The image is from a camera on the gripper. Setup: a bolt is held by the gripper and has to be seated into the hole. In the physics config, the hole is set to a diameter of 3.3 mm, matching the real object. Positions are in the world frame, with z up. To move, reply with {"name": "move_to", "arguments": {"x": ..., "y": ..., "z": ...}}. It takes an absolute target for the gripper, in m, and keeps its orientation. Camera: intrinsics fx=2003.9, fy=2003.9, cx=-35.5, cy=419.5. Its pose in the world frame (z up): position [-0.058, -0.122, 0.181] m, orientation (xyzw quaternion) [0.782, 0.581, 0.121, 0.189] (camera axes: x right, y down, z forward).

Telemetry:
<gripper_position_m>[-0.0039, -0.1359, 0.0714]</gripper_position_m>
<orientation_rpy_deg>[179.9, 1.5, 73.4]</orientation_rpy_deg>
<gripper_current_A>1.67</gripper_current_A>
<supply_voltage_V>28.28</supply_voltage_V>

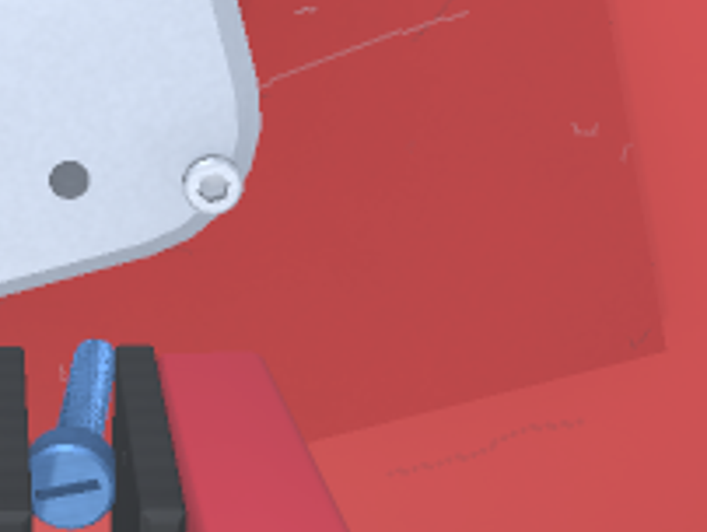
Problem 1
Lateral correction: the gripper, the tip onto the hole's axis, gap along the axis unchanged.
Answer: {"name": "move_to", "arguments": {"x": -0.0064, "y": -0.1365, "z": 0.0714}}
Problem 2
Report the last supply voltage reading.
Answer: 28.28 V
